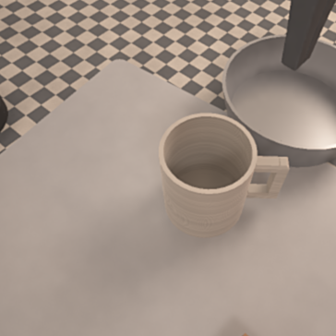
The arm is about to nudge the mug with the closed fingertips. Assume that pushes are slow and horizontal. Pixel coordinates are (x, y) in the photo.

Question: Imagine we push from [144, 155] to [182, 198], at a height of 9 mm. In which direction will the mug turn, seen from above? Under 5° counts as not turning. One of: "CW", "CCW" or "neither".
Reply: CCW
